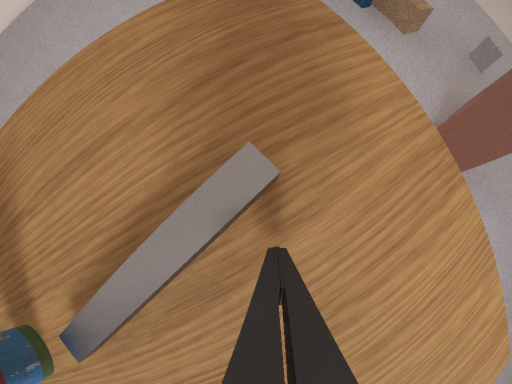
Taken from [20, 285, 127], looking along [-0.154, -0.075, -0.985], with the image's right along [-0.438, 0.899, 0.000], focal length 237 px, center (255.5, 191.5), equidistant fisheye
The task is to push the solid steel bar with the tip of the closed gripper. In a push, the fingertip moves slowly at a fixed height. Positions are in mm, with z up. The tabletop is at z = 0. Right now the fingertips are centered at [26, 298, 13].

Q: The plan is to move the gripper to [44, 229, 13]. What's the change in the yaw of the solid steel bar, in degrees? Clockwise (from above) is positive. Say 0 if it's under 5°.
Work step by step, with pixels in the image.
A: The push goes from [276, 255] to [140, 224].
In the image, it goes mostly left.
The center of mass is at [148, 272].
The push's line passes above the center of mass.
Pushing left, above the center of mass, turns it counterclockwise.
Answer: -25

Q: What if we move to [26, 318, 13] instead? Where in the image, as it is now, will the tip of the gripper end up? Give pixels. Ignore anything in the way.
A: [311, 271]

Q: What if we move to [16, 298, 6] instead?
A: [283, 237]

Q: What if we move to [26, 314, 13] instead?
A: [304, 268]
